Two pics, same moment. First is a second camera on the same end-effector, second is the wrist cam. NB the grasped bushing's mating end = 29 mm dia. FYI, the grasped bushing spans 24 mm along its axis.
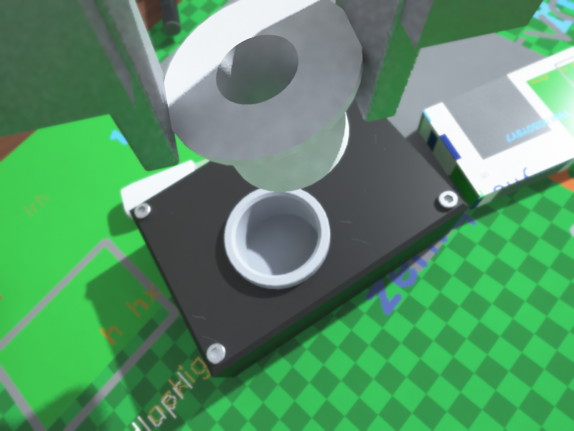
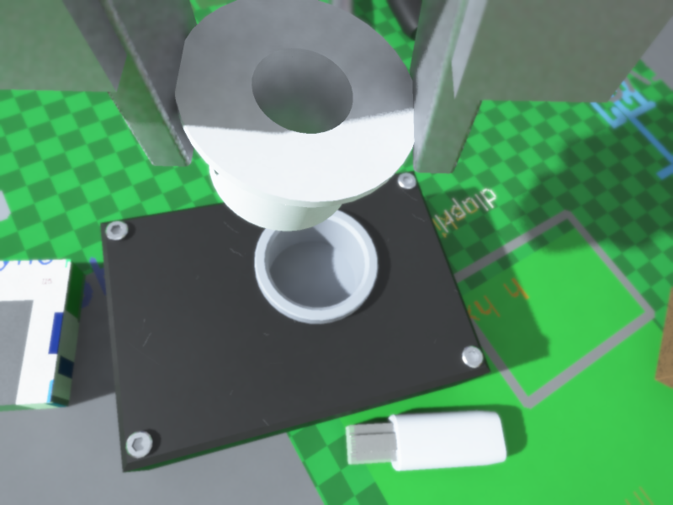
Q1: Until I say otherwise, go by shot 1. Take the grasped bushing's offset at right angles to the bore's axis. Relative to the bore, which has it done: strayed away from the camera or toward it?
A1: away

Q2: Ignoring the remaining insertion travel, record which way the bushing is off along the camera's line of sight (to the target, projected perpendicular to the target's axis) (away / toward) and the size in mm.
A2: Away, 1.9 mm

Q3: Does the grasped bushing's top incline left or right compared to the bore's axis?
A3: Left

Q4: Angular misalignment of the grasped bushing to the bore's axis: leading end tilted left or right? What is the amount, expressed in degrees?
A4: Right, 7 deg

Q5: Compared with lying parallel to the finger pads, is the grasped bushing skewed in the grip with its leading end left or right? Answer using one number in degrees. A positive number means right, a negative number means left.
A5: 14

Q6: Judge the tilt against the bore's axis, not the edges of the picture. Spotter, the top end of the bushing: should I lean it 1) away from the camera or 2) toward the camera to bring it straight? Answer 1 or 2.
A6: 2

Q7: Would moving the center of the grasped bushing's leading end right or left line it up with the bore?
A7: Left

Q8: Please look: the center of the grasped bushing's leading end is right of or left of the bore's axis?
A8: Right
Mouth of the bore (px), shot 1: [275, 233]
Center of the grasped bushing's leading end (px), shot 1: [287, 137]
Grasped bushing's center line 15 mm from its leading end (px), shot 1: [269, 97]
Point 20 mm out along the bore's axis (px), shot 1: [265, 212]
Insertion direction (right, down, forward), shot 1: [0.14, 0.37, 0.92]
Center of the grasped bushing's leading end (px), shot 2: [282, 165]
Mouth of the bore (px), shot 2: [317, 259]
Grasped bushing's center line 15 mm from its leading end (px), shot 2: [294, 121]
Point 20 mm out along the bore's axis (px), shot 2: [324, 231]
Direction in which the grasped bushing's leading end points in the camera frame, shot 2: [-0.23, 0.34, 0.91]
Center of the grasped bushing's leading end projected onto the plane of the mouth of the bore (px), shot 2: [277, 263]
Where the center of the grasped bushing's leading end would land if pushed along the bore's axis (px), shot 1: [306, 217]
